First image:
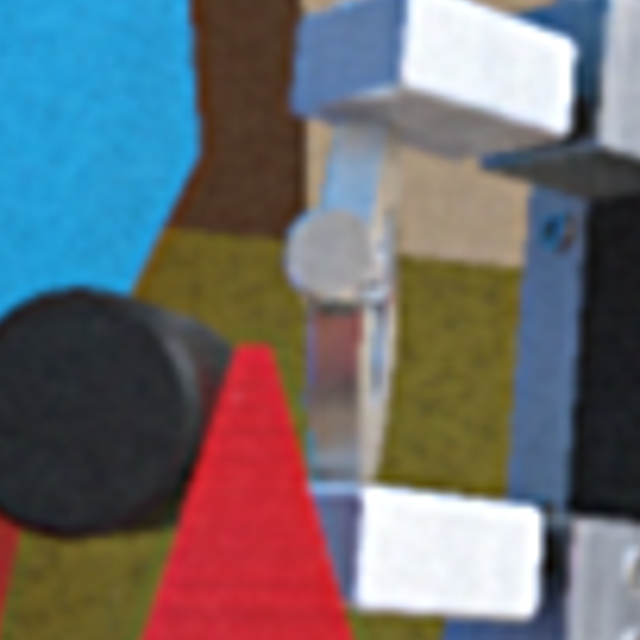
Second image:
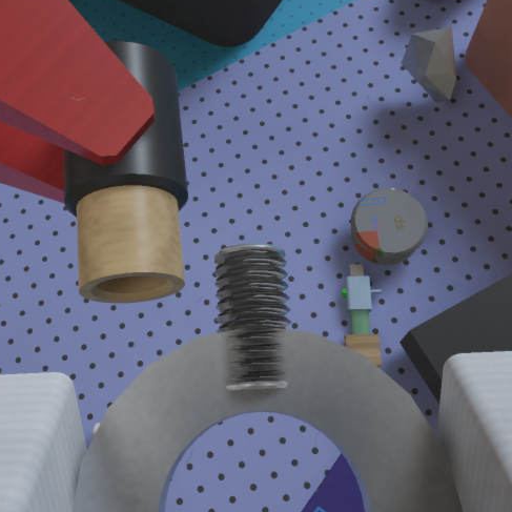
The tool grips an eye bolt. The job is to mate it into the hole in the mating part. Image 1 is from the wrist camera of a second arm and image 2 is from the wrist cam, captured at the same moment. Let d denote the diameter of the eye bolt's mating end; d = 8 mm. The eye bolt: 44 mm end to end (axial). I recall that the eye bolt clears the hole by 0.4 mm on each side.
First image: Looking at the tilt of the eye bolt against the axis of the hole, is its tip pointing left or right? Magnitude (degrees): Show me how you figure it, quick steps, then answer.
Tip at [330, 252]
30 mm back along its center line: [360, 312]
If it were straight, that would be at [377, 289]
The difference has a component of 16.1 px left
At about 10.03 px/mm, that's 16.1 / 10.03 = 1.6 mm
Its back end leans asin(1.6 / 30) = 3° that way, so its tip points right
Answer: 3 deg right
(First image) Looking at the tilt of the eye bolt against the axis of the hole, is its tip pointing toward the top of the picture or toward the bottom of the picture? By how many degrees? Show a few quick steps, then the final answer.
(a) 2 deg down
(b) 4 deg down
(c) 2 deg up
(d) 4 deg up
Tip at [330, 252]
30 mm back along its center line: [360, 312]
If it were straight, that would be at [377, 289]
The difference has a component of 22.5 px toward the bottom of the picture
At about 10.15 px/mm, that's 22.5 / 10.15 = 2.2 mm
Its back end leans asin(2.2 / 30) = 4° that way, so its tip points toward the top of the picture
Answer: d
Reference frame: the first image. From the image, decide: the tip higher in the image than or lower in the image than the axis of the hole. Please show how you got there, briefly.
Tip at [330, 252], hole at [190, 425]
Gap along the axis ≈ 0.7 mm
Pushed straight in, it lands at [329, 251]
Its miss has a component of 173.3 px toward the top of the picture
Scale that way ≈ 12.35 px/mm
Offset = 173.3 / 12.35 = 14.0 mm
Answer: Higher
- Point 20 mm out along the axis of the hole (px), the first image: [240, 430]
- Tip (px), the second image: [249, 253]
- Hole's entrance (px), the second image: [132, 288]
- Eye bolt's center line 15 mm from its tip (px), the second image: [257, 396]
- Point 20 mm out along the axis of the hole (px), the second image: [143, 459]
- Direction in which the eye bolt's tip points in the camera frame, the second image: [-0.04, -0.95, 0.32]
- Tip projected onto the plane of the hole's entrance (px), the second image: [248, 246]
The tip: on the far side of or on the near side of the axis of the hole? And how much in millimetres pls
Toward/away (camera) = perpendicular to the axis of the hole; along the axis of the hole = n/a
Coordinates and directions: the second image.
11.4 mm to the near side
